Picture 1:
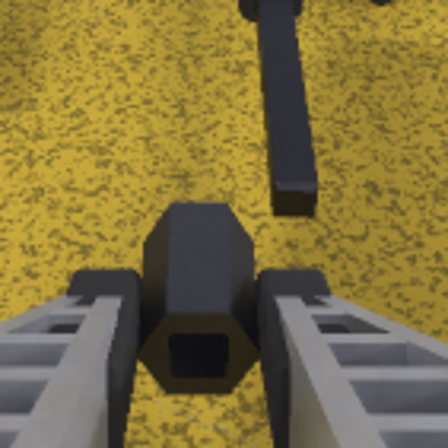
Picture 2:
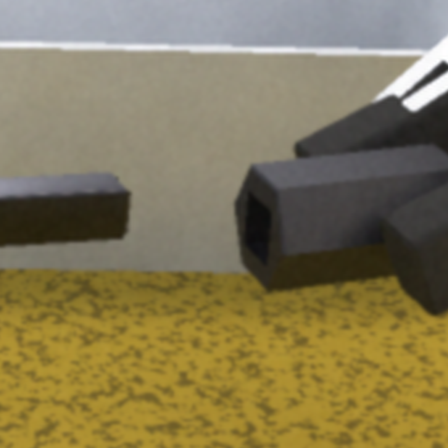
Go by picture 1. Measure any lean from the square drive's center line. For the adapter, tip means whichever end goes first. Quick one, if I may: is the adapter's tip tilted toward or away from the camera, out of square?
Away

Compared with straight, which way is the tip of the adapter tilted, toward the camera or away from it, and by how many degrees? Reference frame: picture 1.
Away from the camera, 3.2°

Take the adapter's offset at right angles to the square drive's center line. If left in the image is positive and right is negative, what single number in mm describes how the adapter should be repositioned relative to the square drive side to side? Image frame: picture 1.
-13.4 mm

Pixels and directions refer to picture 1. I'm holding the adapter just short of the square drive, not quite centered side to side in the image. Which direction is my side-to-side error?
Leftward.

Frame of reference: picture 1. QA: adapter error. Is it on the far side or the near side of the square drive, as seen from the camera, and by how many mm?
Near side, 3.3 mm
